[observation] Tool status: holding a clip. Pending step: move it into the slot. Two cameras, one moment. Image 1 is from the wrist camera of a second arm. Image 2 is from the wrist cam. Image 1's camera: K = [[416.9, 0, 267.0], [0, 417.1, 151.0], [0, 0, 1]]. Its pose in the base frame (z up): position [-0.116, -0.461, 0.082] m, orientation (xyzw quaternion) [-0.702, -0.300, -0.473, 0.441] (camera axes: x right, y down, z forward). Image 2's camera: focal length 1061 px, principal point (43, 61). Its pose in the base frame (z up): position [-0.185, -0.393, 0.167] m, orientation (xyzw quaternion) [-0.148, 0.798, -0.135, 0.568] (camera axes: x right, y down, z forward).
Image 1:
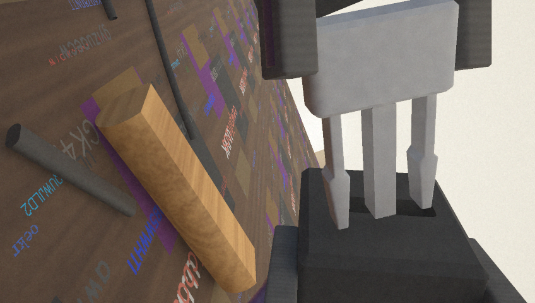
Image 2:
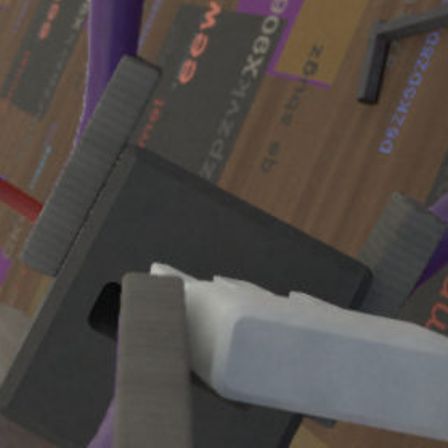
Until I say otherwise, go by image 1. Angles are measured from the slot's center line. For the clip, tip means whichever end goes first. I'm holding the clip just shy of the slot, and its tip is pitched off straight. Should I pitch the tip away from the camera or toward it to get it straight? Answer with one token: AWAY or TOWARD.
TOWARD
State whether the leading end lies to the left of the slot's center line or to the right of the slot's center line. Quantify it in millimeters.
0 mm
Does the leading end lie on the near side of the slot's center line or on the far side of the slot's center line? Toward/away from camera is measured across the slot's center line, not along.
near side
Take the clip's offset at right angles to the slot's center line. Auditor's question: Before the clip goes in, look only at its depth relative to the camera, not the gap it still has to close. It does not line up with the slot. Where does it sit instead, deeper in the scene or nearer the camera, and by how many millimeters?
Nearer the camera, 10 mm
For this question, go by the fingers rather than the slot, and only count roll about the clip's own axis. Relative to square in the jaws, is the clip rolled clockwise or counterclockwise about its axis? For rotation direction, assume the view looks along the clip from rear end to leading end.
clockwise
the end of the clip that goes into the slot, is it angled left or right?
right
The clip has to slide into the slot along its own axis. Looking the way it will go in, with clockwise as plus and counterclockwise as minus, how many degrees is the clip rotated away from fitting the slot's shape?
-16°
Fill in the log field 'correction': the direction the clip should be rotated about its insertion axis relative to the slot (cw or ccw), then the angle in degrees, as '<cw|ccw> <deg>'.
cw 16
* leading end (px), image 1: (380, 210)
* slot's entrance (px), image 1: (381, 205)
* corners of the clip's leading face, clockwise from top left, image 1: (329, 214), (418, 192), (432, 206), (338, 230)
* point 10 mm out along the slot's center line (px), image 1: (386, 171)
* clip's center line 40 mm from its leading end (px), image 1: (376, 39)
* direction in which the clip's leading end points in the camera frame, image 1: [0.14, 0.87, 0.47]
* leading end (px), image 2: (226, 300)
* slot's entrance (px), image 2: (177, 345)
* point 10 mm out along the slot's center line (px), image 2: (183, 360)
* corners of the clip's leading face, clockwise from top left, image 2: (152, 262), (307, 293), (299, 337), (143, 306)
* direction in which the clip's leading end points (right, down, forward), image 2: [-0.12, 0.06, 0.99]
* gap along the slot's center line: 5 mm
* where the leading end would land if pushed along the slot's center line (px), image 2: (222, 295)
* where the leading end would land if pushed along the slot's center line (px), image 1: (377, 226)
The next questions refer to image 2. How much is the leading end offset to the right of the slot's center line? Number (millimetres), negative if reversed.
6
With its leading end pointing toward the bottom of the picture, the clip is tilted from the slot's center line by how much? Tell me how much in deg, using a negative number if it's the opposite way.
-1
